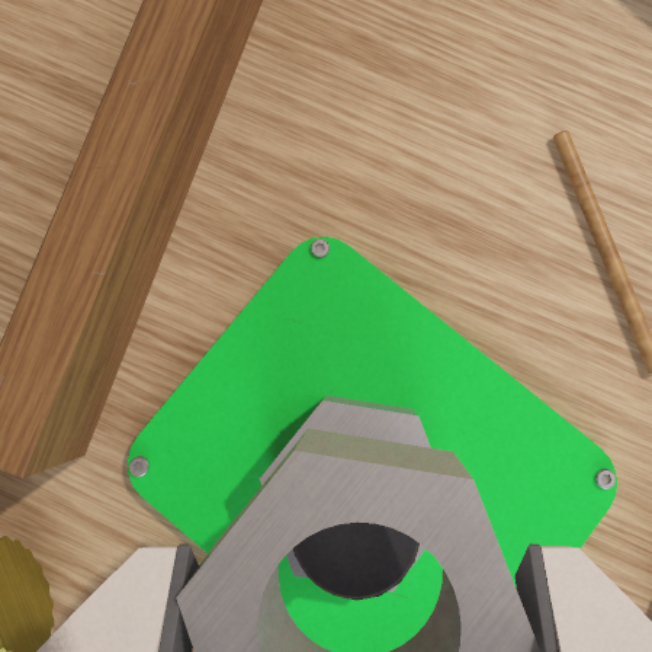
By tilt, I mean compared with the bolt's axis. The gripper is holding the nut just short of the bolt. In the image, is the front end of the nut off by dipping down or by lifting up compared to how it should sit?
up
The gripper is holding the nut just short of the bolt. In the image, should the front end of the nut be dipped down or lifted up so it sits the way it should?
down
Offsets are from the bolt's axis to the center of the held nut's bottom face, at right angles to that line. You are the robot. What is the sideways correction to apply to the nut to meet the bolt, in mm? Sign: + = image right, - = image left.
-1 mm
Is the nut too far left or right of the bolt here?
right
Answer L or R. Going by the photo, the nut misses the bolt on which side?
R
